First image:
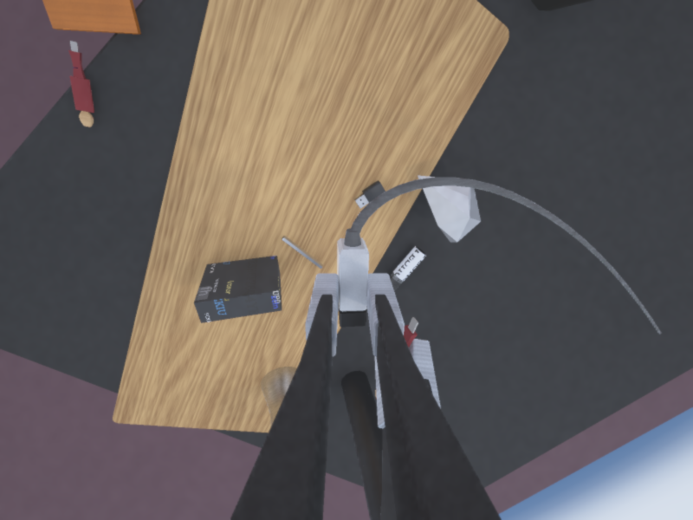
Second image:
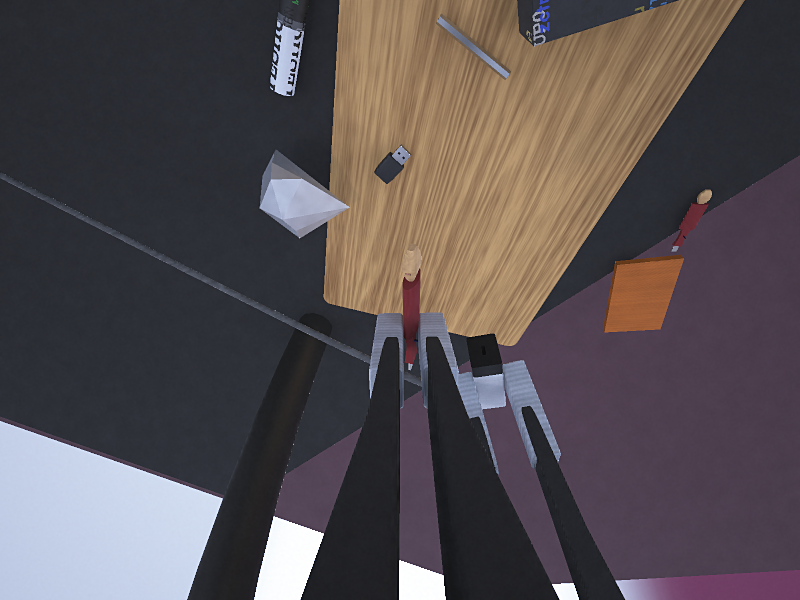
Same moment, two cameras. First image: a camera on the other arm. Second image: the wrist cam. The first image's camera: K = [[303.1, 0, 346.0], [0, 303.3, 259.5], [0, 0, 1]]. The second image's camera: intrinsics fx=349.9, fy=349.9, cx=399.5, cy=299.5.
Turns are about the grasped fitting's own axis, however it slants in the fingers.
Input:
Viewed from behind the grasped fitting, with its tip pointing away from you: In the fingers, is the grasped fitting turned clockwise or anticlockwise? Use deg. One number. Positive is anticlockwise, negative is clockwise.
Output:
-17
